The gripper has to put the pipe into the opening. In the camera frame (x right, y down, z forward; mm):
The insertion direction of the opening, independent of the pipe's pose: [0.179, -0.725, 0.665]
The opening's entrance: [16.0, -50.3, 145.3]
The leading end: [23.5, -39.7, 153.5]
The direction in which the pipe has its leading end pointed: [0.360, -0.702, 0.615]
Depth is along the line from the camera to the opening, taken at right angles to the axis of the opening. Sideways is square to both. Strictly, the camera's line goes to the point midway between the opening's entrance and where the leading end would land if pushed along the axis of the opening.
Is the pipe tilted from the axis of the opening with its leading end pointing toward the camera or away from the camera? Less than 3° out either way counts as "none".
none
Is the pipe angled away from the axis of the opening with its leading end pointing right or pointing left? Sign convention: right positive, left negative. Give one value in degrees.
11
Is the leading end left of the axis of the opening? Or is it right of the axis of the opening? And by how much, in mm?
Right, 8.5 mm
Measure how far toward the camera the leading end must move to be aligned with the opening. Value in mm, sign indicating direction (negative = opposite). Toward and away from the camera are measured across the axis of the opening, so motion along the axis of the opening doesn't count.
12.7
